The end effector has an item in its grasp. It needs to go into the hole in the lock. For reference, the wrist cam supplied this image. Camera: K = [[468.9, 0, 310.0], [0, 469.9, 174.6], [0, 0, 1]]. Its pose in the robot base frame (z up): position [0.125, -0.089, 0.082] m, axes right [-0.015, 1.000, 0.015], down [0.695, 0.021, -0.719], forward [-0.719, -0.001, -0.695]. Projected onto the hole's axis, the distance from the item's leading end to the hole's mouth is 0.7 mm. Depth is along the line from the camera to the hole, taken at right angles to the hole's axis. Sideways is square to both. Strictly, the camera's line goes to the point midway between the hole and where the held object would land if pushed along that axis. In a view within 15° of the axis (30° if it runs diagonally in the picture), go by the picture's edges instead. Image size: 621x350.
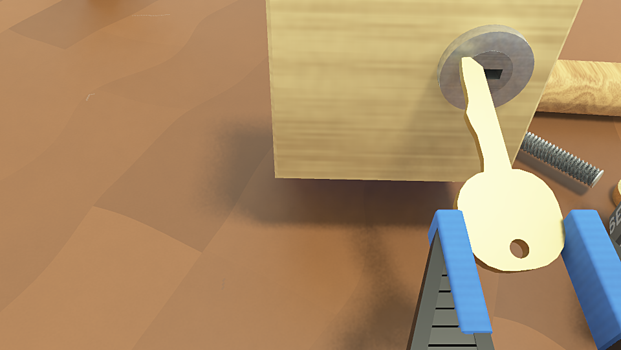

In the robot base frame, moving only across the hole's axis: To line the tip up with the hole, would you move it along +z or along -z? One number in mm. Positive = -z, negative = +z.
4
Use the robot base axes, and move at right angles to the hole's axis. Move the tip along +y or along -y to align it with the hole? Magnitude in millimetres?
+y, 7 mm
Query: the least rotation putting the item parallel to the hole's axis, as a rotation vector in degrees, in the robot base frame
[0, -25, -8]
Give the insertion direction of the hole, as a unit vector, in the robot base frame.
[-1.00, 0.00, 0.00]
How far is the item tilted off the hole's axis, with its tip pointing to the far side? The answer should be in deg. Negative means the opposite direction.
-25.7
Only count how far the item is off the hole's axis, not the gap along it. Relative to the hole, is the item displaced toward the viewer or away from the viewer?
Toward the viewer
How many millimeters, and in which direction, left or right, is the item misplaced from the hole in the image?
3 mm, left
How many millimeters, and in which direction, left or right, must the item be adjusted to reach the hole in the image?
3 mm, right
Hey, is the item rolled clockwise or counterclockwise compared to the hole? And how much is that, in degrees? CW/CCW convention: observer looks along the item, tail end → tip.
Counterclockwise, 1.0°
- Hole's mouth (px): (486, 74)
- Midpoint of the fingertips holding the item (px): (508, 221)
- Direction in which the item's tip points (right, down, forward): [-0.12, -0.93, 0.35]
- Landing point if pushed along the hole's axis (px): (463, 58)
